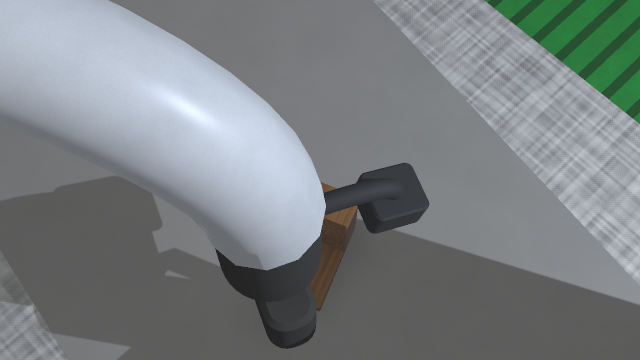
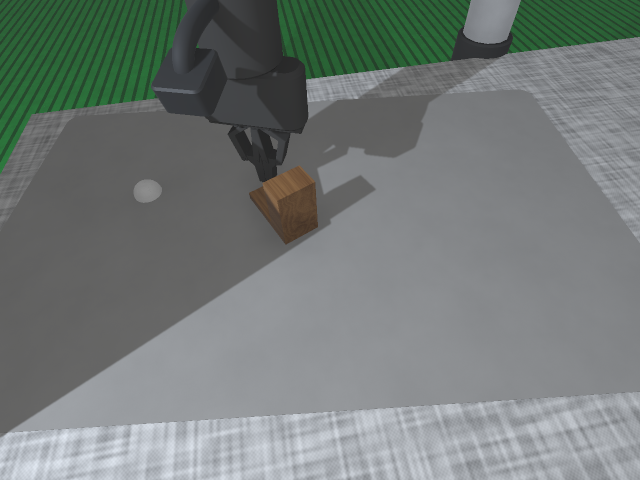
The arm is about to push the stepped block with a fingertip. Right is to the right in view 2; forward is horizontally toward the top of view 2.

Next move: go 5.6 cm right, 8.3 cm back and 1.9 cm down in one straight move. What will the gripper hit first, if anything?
The stepped block
